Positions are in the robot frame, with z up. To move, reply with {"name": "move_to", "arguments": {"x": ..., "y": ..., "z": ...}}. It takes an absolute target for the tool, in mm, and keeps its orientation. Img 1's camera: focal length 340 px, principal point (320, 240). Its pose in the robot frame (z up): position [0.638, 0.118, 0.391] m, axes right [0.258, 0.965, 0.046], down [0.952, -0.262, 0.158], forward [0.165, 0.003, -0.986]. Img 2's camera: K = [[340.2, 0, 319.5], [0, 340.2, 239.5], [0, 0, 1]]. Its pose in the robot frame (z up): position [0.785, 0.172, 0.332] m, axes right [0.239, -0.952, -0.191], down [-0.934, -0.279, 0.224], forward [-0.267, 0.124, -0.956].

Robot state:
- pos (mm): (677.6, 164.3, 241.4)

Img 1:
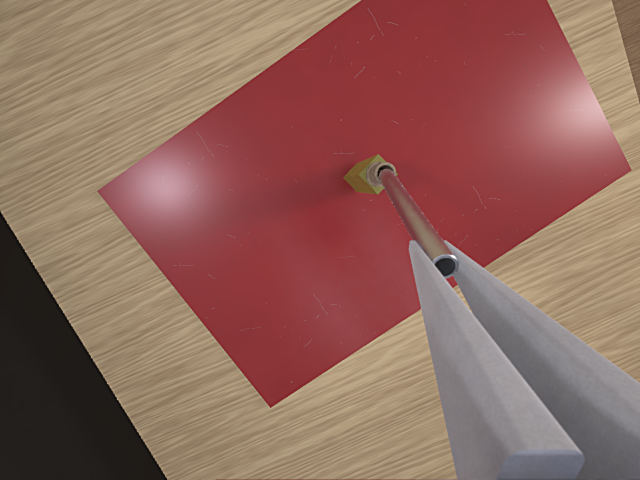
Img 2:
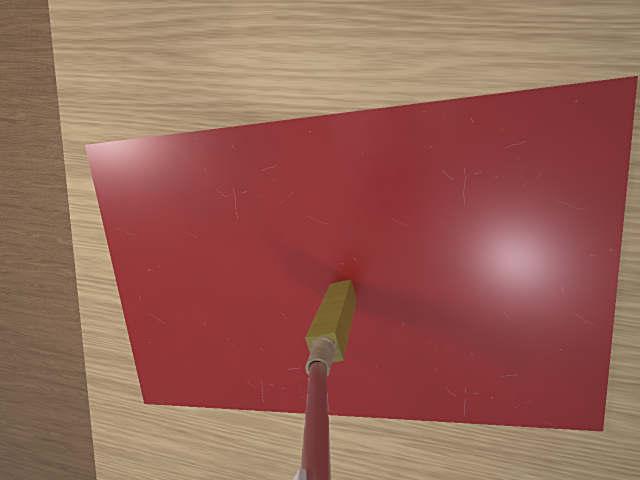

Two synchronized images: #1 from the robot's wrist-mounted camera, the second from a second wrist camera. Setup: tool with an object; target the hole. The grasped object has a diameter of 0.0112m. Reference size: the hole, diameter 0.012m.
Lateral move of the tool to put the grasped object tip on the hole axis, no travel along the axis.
{"name": "move_to", "arguments": {"x": 675.5, "y": 165.0, "z": 241.4}}
